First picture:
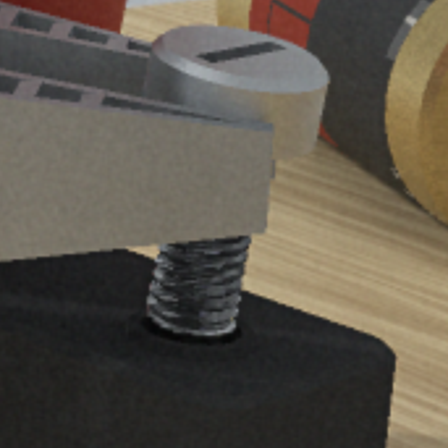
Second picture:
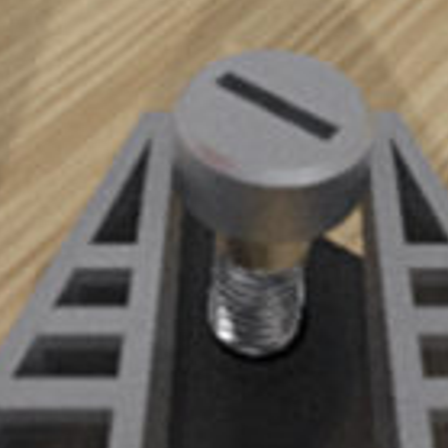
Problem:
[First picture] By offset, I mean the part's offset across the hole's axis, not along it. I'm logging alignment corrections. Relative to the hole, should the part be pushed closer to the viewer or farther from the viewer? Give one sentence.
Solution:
It should be pushed closer to the viewer.
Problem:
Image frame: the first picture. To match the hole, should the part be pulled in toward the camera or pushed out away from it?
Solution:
Pulled in
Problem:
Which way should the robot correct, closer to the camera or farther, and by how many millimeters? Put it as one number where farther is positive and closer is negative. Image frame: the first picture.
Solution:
-0.8 mm
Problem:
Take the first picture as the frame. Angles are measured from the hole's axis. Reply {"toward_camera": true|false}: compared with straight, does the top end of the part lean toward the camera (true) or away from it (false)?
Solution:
{"toward_camera": true}
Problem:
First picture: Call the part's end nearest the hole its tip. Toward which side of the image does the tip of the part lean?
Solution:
Left
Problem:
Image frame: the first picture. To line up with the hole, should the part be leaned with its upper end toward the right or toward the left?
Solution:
Its upper end should be leaned toward the left.
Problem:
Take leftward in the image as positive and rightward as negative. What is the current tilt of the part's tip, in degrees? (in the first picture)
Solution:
5°
